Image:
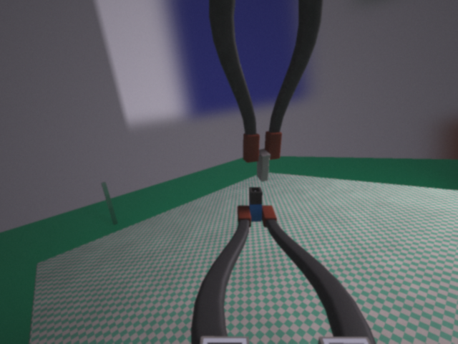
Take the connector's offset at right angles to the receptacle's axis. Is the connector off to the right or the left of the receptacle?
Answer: It's off to the right.
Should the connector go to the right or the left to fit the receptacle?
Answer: It should go to the left.
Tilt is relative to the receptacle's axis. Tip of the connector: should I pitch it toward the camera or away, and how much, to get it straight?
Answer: Toward, 17°
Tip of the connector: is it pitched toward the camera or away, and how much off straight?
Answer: Away, 17°
